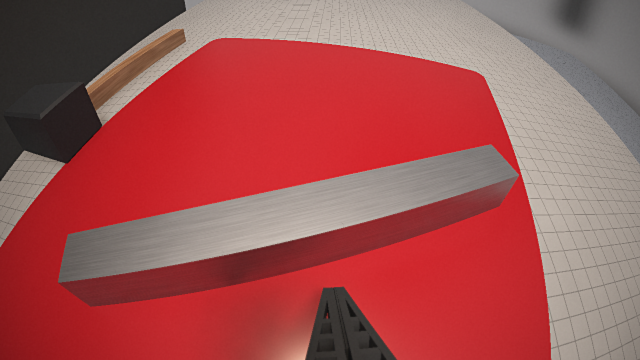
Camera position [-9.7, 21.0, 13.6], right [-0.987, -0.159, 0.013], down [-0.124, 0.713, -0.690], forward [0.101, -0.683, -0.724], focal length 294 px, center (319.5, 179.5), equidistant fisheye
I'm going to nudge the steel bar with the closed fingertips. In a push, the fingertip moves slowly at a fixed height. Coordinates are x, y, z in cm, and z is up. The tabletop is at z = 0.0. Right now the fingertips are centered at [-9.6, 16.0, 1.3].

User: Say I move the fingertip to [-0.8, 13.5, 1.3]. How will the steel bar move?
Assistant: It slides, and turns clockwise by about 15° (seen from above).

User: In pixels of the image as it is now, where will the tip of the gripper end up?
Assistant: [179, 217]

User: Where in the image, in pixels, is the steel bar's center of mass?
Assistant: [305, 227]

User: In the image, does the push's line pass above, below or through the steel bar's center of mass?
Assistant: Below it

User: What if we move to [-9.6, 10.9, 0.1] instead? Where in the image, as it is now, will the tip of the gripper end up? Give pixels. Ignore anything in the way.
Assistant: [344, 218]
